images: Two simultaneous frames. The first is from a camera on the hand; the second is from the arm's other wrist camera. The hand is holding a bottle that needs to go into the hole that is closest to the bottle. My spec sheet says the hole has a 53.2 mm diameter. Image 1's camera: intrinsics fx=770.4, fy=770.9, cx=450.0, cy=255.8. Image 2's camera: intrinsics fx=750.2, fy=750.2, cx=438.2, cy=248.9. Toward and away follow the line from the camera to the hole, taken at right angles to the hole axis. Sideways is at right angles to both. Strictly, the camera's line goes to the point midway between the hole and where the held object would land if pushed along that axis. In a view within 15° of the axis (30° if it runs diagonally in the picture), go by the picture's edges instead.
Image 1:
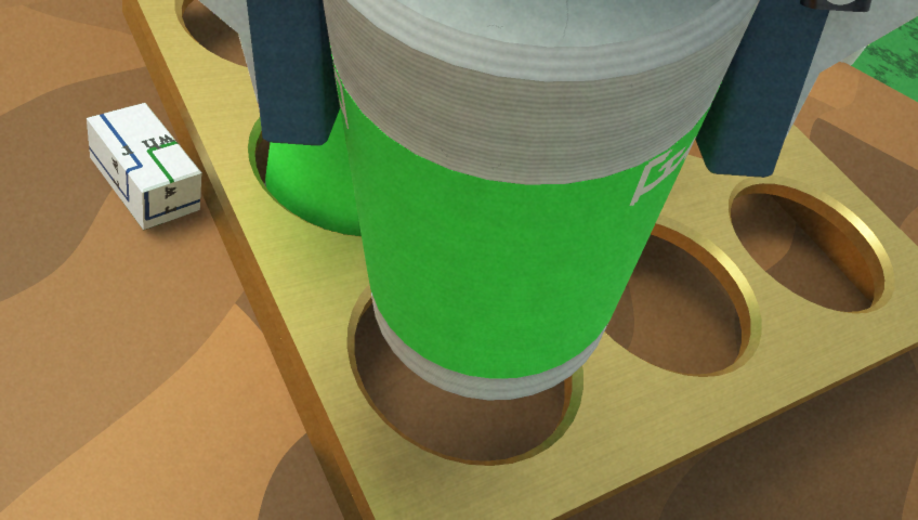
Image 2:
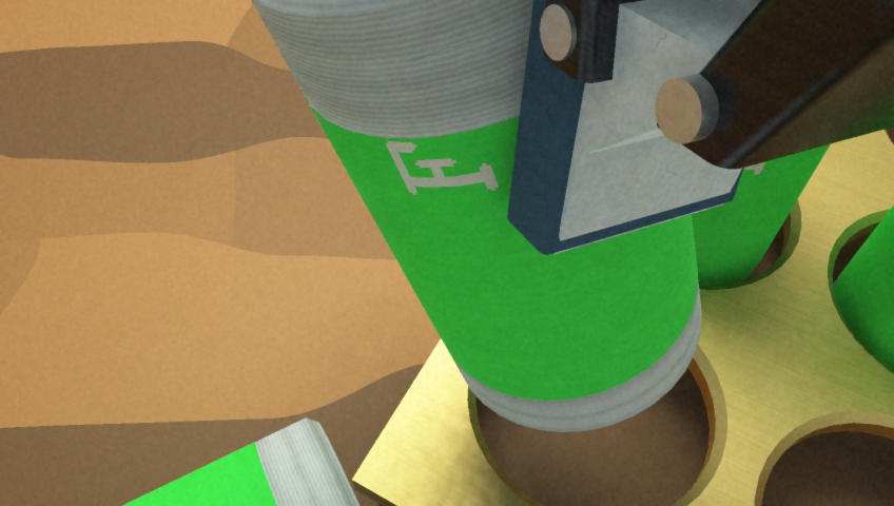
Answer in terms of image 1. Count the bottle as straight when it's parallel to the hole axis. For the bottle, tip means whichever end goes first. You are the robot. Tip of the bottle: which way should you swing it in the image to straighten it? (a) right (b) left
b
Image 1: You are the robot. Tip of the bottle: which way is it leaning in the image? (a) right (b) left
a
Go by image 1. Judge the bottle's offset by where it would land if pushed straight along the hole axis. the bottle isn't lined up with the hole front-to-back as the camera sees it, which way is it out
forward, toward the camera
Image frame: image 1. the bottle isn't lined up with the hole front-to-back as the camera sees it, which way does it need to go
back, away from the camera
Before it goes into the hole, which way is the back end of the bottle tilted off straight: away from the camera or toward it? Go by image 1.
The back end is tilted 16.7° toward the camera.
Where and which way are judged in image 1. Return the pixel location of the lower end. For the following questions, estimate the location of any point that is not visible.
(490, 289)
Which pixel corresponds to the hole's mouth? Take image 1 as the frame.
(468, 350)
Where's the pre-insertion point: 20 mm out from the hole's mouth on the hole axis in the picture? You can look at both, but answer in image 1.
(495, 299)
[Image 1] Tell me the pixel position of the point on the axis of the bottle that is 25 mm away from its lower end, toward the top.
(499, 221)
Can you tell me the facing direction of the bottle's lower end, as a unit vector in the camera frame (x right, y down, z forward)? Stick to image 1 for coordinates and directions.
[-0.02, 0.49, 0.87]
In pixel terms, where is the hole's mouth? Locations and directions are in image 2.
(595, 397)
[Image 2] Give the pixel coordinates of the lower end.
(573, 324)
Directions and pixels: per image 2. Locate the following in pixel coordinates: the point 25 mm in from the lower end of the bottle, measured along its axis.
(545, 239)
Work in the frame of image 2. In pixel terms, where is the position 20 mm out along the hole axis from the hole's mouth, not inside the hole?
(611, 356)
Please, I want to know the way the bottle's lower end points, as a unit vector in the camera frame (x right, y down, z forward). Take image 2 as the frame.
[0.31, 0.63, 0.71]
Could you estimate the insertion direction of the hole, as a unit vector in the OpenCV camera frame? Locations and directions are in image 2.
[0.01, 0.58, 0.82]
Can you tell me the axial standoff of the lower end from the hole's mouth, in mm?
32
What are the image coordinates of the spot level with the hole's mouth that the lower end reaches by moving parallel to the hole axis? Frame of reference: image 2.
(553, 396)
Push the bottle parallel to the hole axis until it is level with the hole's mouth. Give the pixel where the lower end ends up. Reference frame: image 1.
(446, 375)
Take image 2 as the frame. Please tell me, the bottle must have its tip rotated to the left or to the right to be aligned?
To the left.
